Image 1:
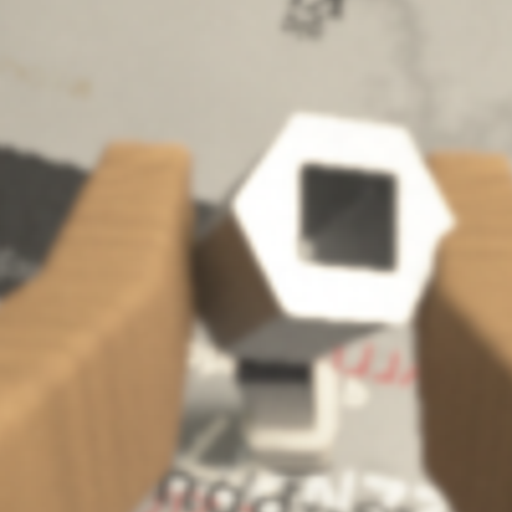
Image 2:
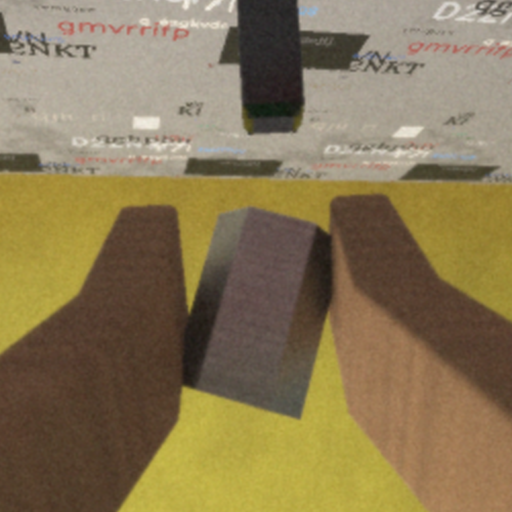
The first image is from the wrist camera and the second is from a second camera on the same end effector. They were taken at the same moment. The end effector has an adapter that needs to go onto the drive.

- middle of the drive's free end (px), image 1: [274, 342]
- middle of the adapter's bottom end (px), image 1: [265, 280]
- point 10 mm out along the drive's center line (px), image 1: [270, 326]
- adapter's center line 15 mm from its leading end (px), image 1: [307, 248]
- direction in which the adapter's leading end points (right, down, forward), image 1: [-0.37, 0.40, 0.84]
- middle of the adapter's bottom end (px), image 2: [281, 229]
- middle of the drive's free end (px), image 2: [273, 125]
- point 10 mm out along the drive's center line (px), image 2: [276, 187]
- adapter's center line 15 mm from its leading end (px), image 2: [255, 322]
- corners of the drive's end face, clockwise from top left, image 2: [247, 116], [300, 113], [297, 134], [248, 136]
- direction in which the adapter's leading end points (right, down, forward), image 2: [0.27, -0.94, 0.21]
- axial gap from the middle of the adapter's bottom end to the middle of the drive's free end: 15.5 mm
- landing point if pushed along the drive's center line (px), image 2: [275, 135]
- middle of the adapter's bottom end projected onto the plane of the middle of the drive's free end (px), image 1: [271, 308]
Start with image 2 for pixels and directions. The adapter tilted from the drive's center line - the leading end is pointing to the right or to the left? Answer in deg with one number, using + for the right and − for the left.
+18
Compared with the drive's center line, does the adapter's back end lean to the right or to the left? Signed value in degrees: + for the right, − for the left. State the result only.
-18
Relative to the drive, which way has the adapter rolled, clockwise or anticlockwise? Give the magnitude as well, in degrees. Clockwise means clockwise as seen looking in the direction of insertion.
0 degrees
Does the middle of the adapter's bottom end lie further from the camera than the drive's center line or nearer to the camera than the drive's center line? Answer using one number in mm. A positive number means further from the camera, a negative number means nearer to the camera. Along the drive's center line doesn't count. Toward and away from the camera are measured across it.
+4.0
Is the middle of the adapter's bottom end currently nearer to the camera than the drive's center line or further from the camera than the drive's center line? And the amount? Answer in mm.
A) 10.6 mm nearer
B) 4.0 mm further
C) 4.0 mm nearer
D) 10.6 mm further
B
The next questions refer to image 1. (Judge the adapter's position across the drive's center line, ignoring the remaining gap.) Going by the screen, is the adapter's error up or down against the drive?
The error is up on the screen.
